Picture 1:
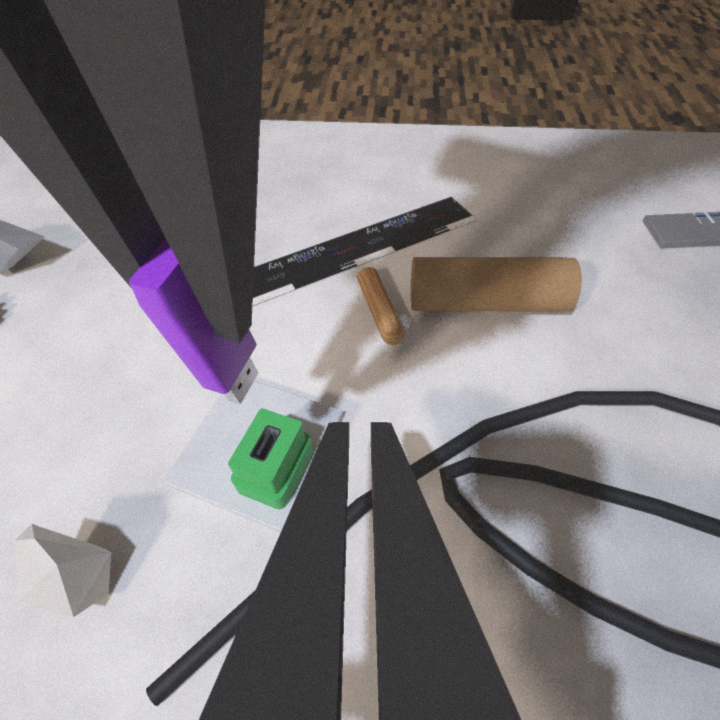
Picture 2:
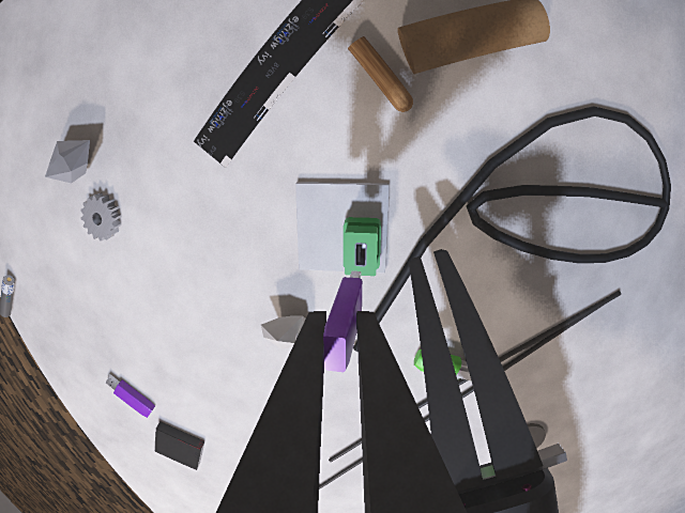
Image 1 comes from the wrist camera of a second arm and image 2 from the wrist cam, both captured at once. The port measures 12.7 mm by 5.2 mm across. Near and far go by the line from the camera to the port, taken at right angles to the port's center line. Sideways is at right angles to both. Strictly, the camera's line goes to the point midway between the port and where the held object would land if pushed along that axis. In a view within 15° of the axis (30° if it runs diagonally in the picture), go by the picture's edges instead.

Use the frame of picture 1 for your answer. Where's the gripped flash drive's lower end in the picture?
(244, 386)

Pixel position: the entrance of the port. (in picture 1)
(265, 442)

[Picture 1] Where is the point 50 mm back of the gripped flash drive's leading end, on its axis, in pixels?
(170, 270)

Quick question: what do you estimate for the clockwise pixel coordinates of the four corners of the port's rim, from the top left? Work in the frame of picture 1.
(267, 426), (279, 430), (263, 460), (251, 455)

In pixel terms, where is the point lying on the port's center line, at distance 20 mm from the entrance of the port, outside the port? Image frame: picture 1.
(255, 416)

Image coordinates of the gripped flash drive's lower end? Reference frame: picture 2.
(356, 282)

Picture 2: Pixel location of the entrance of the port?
(360, 254)

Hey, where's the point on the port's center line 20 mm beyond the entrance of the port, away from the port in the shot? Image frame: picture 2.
(359, 269)

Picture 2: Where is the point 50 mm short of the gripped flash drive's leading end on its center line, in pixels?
(336, 349)

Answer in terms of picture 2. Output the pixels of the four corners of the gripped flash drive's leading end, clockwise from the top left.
(351, 270), (361, 271), (360, 293), (351, 292)

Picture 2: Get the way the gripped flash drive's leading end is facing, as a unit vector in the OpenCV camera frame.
[0.18, -0.44, 0.88]

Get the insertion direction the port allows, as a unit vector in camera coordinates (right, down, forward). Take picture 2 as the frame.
[0.09, -0.38, 0.92]

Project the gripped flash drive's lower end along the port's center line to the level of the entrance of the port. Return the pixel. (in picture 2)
(359, 253)

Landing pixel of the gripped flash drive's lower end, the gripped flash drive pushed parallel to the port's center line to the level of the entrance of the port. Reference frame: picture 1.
(265, 440)

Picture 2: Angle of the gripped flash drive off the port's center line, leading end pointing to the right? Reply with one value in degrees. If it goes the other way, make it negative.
+5

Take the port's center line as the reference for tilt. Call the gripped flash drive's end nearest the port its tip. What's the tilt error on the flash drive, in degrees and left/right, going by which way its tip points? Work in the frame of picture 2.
5° right

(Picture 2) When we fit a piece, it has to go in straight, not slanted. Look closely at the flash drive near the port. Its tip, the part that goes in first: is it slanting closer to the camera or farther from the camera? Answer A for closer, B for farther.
A

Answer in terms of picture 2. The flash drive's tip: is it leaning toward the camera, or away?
toward

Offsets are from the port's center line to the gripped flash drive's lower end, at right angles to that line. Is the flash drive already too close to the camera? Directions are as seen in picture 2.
Yes

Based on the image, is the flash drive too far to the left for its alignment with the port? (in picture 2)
Yes

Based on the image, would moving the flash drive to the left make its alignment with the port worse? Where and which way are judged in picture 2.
Yes

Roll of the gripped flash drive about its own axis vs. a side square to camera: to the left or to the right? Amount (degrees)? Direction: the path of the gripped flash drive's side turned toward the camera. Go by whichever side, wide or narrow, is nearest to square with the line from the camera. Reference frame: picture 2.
Left, 13°
